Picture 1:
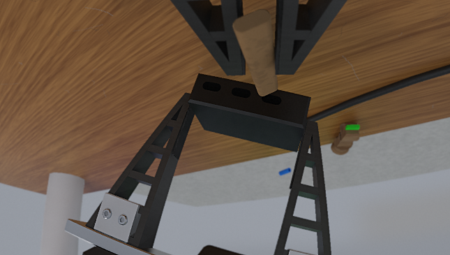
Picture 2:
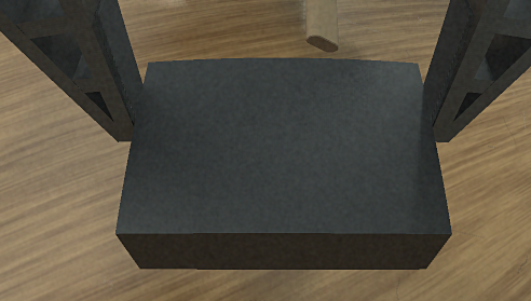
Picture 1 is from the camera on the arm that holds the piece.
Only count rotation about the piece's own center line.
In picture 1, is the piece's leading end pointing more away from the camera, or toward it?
away
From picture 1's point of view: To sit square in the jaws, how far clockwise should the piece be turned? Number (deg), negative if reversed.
+22.8
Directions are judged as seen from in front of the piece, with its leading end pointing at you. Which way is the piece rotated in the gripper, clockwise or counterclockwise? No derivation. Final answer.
clockwise
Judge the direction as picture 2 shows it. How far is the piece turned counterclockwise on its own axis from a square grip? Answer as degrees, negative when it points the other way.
-22.8
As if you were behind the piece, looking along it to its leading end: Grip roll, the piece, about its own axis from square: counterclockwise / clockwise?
counterclockwise
